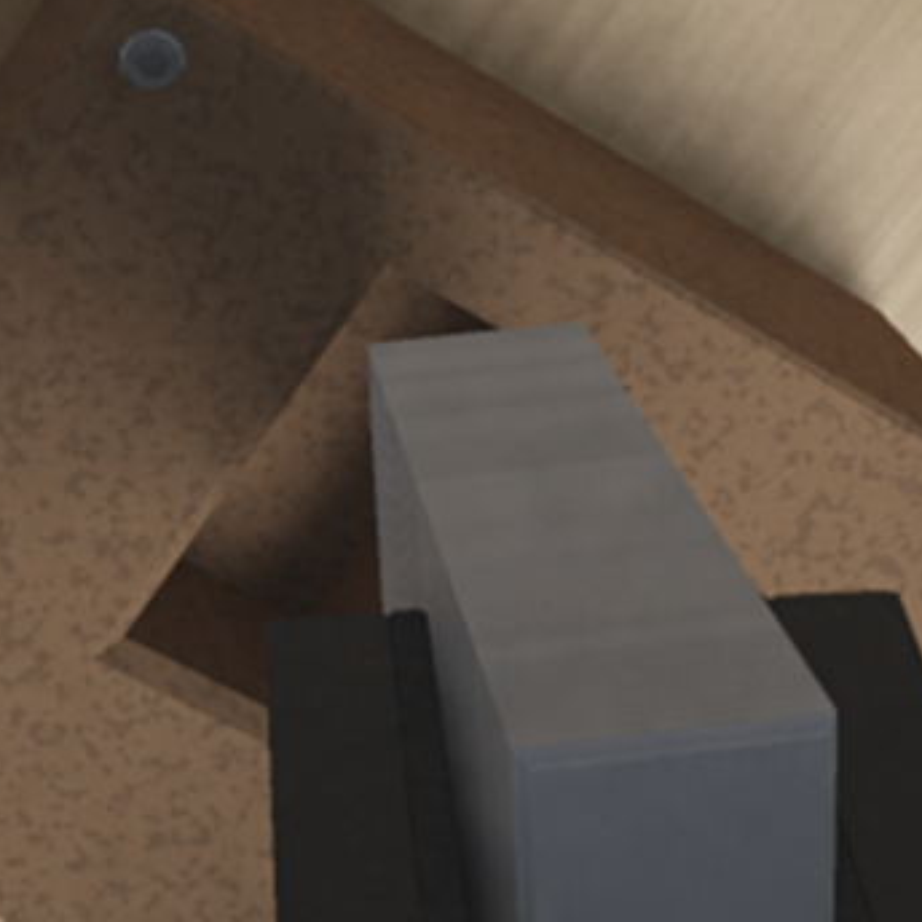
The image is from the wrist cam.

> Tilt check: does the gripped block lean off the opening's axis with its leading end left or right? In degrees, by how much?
left, 2°
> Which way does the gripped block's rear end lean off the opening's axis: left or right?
right
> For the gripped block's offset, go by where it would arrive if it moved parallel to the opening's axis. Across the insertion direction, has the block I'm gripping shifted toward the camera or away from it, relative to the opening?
It has shifted toward the camera.
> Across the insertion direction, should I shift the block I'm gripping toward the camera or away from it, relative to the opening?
I should shift it away from the camera.
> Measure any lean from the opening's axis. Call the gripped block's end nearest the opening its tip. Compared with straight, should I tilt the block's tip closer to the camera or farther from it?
Closer to the camera.
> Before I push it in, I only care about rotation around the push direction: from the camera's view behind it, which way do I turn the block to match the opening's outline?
Clockwise
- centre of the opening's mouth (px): (356, 524)
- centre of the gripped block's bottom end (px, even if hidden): (481, 550)
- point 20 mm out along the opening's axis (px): (392, 686)
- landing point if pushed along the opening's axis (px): (441, 432)
